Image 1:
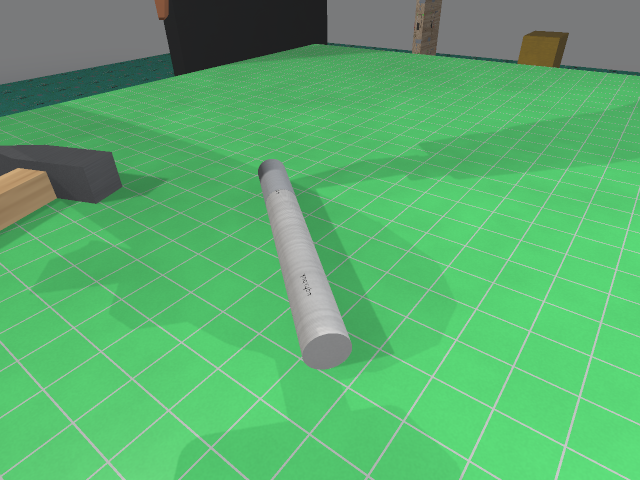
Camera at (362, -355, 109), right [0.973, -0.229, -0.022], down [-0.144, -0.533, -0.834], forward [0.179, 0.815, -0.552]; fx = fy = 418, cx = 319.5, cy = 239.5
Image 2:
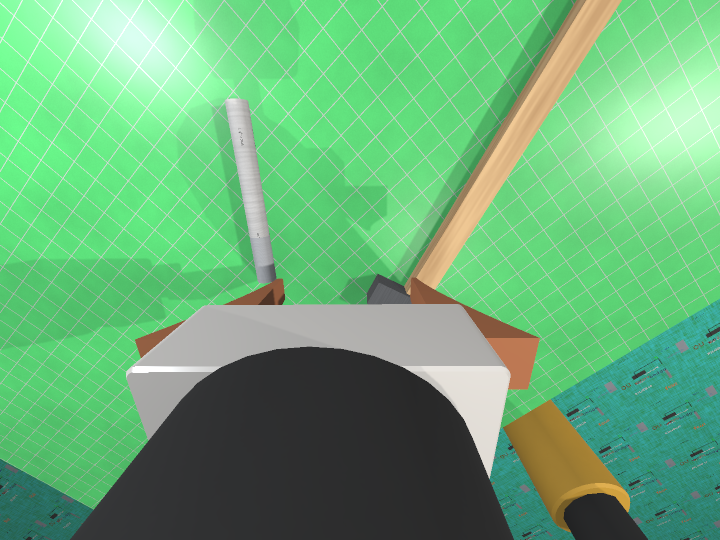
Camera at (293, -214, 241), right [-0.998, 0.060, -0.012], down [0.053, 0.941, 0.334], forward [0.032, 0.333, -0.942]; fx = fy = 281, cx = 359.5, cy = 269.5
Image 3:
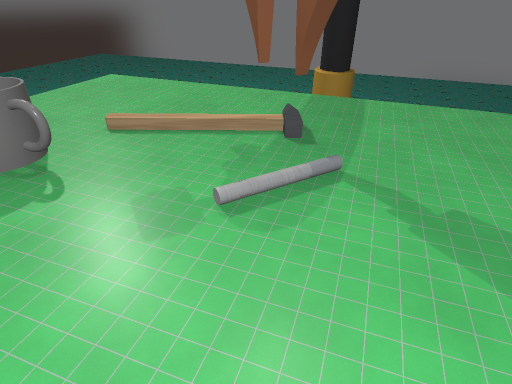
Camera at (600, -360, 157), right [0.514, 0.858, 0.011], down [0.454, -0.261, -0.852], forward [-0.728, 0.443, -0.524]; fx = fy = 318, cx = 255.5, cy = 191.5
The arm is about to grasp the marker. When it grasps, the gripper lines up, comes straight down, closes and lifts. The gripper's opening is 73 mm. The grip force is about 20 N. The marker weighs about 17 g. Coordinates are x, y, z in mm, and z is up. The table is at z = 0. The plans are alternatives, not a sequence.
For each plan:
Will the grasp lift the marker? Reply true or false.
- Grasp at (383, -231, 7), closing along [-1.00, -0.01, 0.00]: true
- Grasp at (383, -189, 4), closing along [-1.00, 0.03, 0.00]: true
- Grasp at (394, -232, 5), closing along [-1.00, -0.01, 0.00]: true
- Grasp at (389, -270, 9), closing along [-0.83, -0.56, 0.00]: false
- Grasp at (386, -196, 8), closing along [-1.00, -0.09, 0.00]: true
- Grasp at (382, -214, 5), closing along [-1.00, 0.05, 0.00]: true
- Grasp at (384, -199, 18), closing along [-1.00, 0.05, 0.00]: false
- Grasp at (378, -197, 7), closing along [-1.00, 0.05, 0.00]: true
